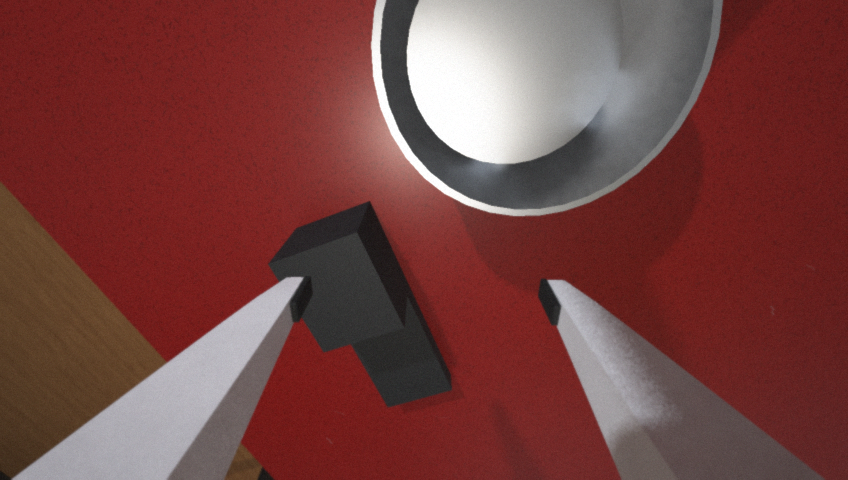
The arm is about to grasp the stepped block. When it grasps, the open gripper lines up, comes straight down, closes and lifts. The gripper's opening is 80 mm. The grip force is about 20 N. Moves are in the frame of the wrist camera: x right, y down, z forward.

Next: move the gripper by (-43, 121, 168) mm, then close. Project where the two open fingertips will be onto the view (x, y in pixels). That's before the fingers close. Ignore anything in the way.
(319, 412) and (420, 413)

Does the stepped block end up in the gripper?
No.

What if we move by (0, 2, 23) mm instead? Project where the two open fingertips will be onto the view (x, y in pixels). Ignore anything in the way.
(328, 284) and (522, 286)

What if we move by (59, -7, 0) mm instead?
(478, 265) and (705, 267)

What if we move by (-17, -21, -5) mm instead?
(259, 224) and (494, 227)

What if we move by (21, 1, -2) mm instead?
(369, 287) and (599, 289)

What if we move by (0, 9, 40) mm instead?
(337, 294) and (512, 296)

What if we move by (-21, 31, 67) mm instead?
(309, 327) and (460, 329)

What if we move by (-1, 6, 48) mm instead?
(338, 285) and (506, 287)

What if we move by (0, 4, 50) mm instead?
(342, 280) and (507, 281)
